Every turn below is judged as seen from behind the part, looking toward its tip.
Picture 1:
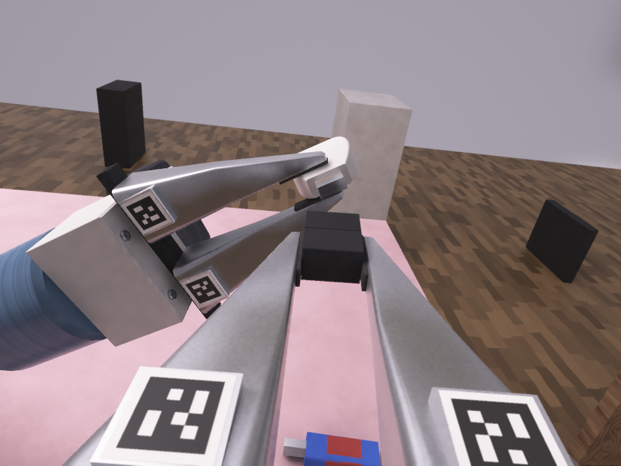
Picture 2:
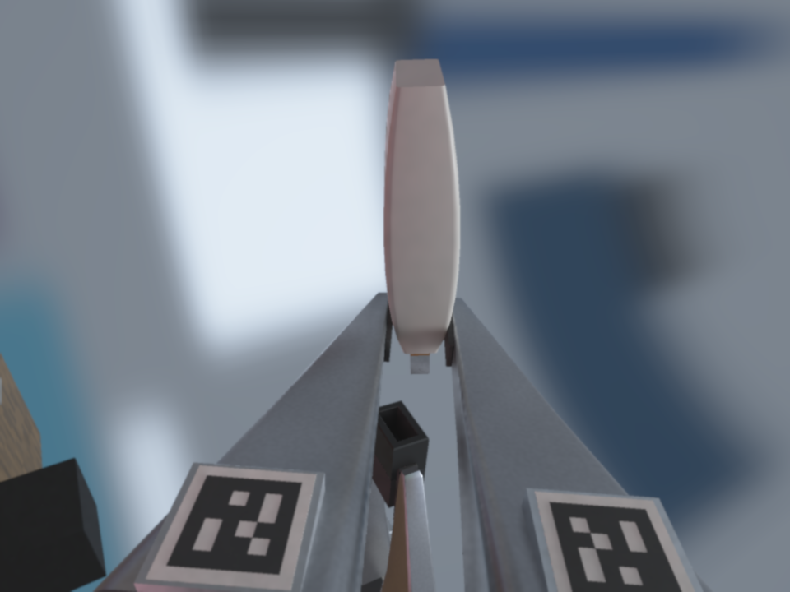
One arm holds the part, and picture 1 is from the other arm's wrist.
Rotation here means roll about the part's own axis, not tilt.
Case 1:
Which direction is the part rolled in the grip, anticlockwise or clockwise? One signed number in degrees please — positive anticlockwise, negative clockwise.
+3.5
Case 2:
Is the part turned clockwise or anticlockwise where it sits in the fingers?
anticlockwise
